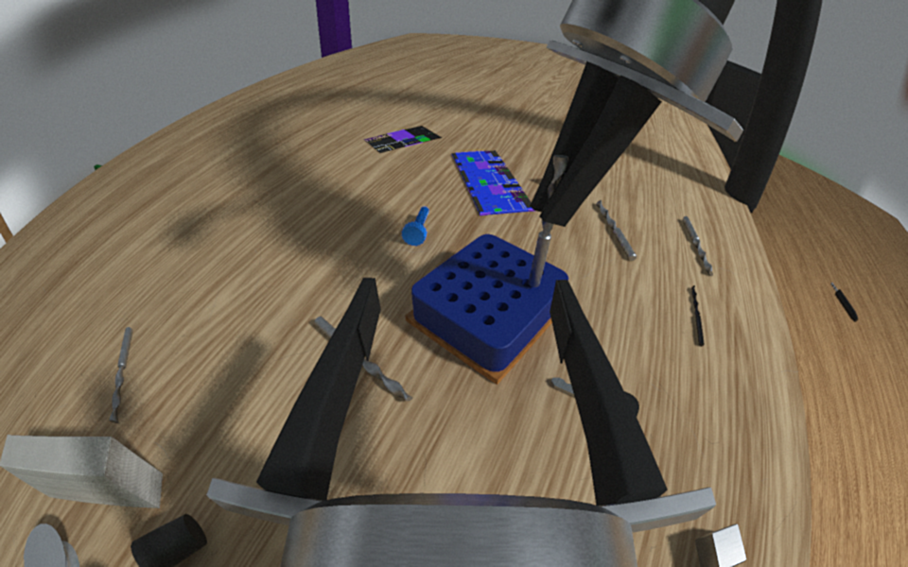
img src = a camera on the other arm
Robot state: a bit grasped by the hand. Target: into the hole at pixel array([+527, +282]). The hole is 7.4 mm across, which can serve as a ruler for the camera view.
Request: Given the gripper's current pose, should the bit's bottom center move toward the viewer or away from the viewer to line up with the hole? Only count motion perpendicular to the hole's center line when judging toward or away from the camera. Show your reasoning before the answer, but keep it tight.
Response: Bottom at [533, 283], hole at [527, 282]
Gap along the axis ≈ 2.4 mm
Pushed straight in, it lands at [533, 286]
Its miss has a component of 2.6 px toward the viewer
Scale that way ≈ 1.11 px/mm
Offset = 2.6 / 1.11 = 2.3 mm
Answer: Away
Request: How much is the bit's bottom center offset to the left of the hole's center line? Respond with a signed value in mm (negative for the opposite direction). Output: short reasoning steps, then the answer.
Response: Bottom at [533, 283], hole at [527, 282]
Gap along the axis ≈ 2.4 mm
Pushed straight in, it lands at [533, 286]
Its miss has a component of 6.6 px to the right
Scale that way ≈ 1.63 px/mm
Offset = 6.6 / 1.63 = 4.0 mm
Answer: -4.0
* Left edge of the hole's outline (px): [521, 281]
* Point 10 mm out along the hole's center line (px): [529, 270]
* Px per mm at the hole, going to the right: 1.6
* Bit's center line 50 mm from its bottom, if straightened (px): [547, 214]
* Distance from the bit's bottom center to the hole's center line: 4.7 mm
